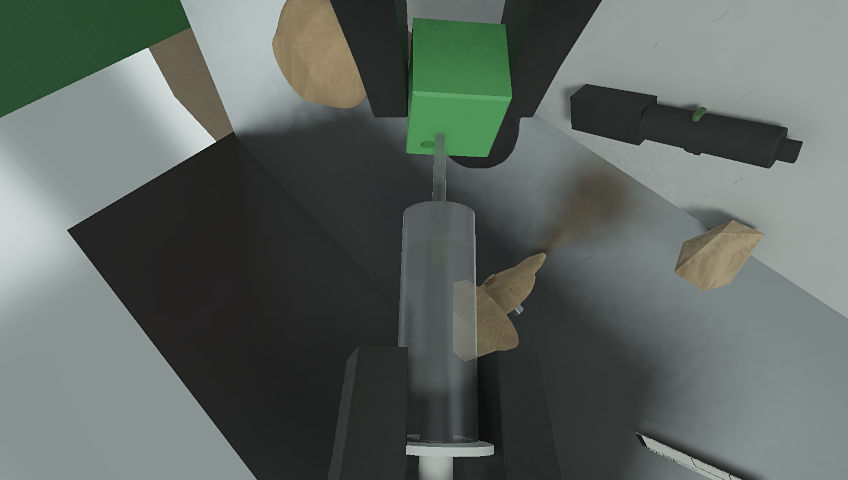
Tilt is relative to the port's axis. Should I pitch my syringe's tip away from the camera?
Yes.
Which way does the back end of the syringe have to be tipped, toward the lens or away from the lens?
Toward the lens
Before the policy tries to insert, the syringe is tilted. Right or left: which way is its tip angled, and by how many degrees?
Right, 2 degrees
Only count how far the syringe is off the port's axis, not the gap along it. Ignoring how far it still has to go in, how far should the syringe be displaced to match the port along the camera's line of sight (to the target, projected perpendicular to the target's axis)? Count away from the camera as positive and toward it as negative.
+4.3 mm
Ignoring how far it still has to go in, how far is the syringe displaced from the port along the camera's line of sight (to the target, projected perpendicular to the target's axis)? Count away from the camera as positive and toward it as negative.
-4.3 mm
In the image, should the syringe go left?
Yes
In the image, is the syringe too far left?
No
